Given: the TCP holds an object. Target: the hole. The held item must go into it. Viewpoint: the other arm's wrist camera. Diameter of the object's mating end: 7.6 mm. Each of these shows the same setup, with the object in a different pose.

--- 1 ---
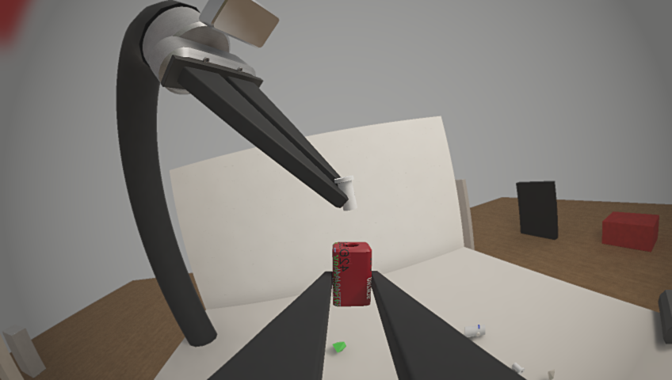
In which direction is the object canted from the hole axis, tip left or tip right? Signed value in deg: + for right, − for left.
12.1
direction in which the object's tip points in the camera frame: [0.21, 0.97, 0.10]

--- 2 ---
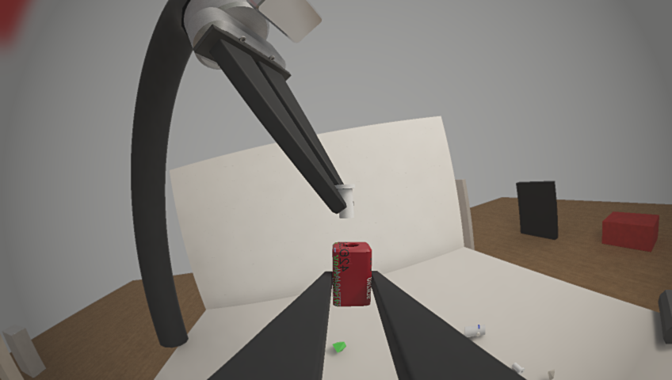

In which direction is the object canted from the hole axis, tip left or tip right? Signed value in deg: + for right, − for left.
3.2
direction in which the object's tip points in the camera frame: [0.05, 1.00, 0.00]

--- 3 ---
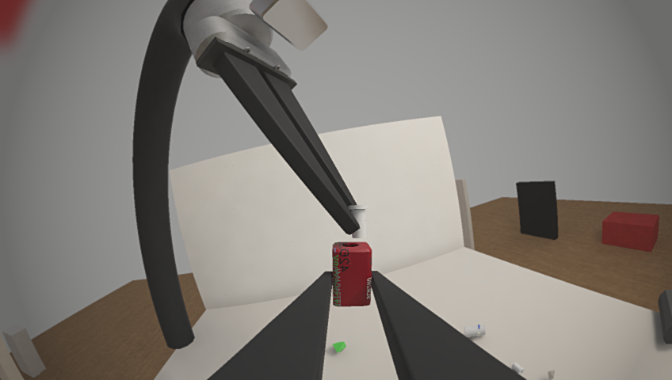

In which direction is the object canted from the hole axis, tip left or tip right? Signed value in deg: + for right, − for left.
2.4
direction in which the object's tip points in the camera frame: [0.04, 1.00, -0.09]

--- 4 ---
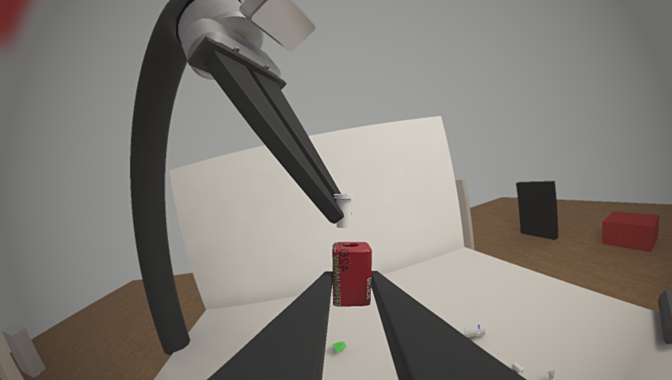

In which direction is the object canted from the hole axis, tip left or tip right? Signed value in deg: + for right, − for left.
0.0
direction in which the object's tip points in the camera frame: [0.00, 1.00, 0.02]

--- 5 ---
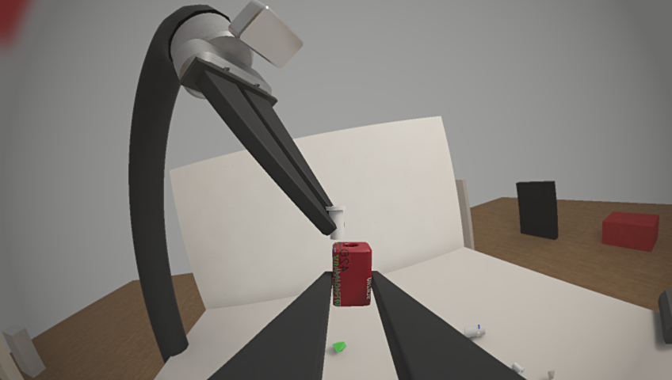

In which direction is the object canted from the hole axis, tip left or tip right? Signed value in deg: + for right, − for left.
2.8
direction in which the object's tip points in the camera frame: [0.05, 1.00, -0.05]

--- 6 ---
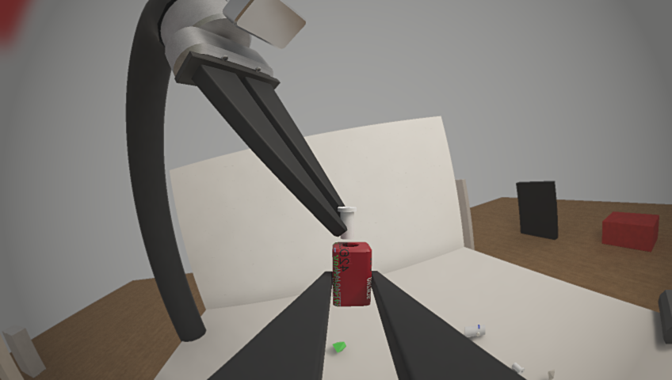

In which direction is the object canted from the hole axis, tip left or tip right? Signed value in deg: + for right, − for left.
0.0
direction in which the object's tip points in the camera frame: [0.00, 1.00, 0.02]

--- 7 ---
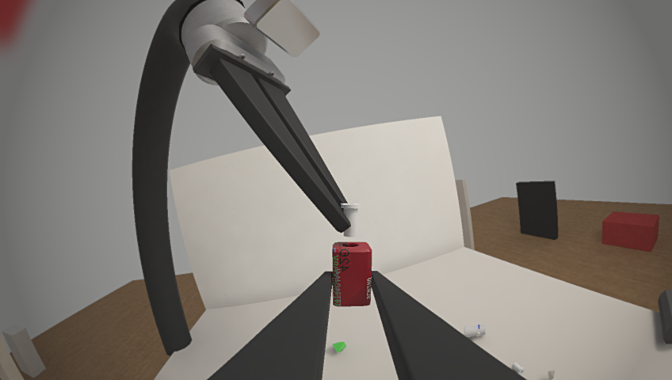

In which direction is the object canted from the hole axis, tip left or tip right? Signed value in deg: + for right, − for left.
0.0
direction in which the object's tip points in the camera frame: [0.00, 1.00, 0.02]

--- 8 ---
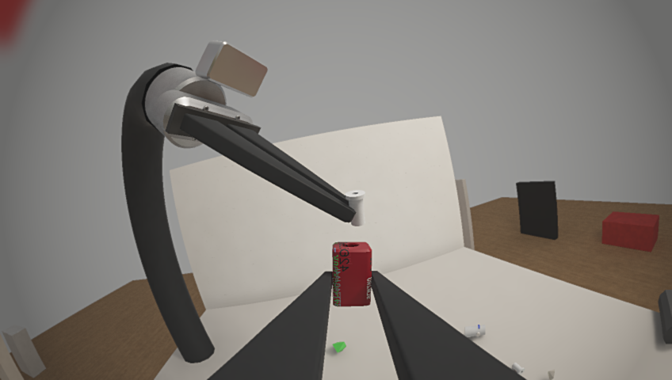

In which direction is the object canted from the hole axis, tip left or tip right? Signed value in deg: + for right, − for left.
5.7
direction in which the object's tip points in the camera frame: [0.11, 0.95, 0.31]
